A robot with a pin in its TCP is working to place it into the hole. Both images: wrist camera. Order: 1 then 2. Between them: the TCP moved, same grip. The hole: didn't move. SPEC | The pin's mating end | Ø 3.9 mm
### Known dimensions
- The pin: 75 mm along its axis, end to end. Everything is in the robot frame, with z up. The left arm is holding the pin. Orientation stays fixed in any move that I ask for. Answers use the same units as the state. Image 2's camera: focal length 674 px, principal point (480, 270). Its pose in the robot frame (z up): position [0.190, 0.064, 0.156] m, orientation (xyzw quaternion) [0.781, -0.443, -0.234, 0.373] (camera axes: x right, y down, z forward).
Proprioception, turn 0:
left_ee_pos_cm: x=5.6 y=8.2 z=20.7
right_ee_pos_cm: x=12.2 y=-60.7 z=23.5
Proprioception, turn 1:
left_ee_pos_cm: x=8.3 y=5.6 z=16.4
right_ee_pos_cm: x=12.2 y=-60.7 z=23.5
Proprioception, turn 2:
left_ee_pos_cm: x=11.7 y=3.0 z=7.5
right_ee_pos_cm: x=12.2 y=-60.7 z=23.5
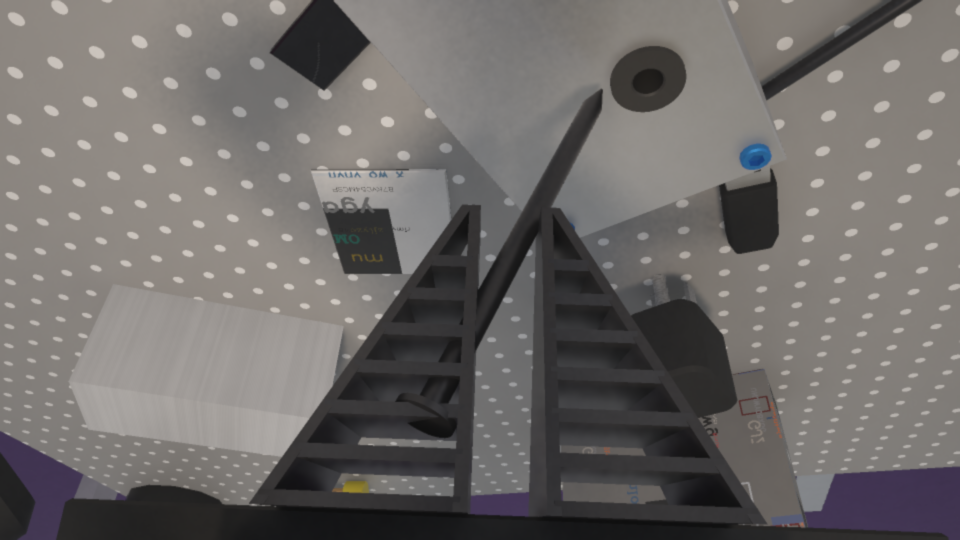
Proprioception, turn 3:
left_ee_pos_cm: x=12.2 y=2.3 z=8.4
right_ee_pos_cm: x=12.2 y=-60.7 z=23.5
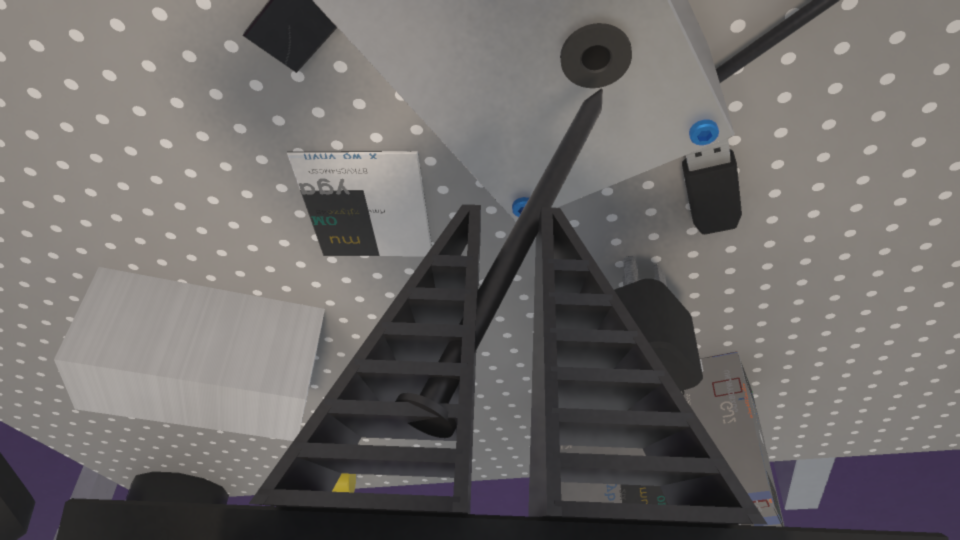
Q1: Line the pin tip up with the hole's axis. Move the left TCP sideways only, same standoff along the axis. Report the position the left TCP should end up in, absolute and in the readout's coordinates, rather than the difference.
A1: x=12.1 y=2.2 z=8.4
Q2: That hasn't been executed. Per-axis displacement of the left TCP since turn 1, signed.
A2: x=3.9 y=-3.3 z=-8.0
